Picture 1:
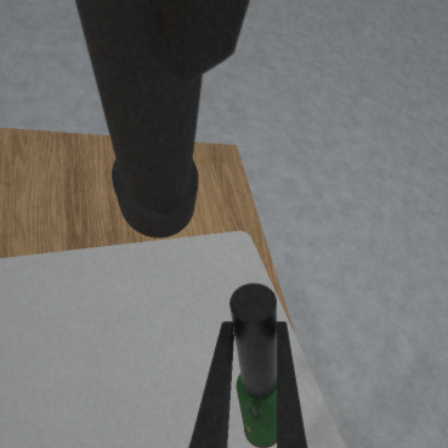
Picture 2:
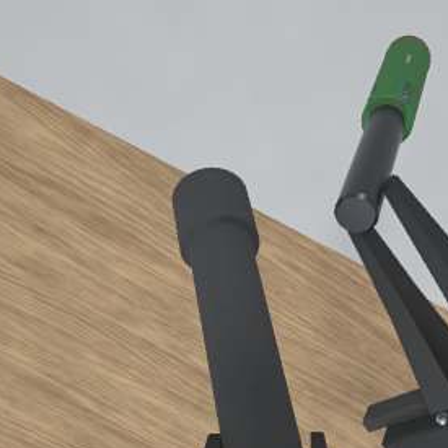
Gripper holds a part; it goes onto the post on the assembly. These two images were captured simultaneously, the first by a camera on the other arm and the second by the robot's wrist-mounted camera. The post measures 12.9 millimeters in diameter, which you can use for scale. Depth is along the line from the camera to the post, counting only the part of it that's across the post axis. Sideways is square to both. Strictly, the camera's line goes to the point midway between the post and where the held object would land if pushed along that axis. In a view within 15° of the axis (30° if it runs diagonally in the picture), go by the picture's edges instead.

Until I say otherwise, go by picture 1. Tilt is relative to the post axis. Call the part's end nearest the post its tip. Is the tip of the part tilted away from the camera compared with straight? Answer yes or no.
yes
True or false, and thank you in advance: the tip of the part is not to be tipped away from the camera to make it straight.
True
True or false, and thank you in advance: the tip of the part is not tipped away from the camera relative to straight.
False
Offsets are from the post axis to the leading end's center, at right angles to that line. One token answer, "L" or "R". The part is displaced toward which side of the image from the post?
L
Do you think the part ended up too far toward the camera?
No
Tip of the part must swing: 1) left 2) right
2
